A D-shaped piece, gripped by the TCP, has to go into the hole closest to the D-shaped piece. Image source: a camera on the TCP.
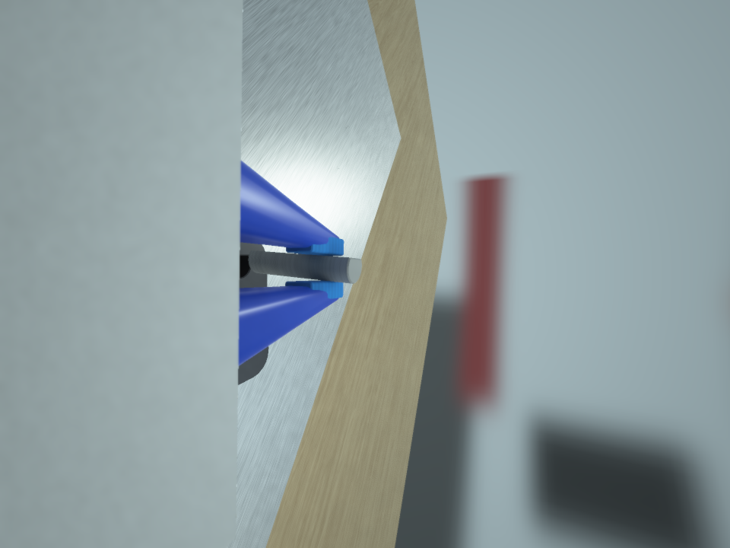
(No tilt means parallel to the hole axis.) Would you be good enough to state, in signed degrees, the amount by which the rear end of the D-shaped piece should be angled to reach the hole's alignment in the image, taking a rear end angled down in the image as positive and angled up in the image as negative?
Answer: -3°

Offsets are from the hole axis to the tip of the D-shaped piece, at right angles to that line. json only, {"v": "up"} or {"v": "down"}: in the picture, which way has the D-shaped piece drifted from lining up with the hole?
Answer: {"v": "up"}

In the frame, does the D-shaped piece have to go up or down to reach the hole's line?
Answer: It has to go down in the frame.
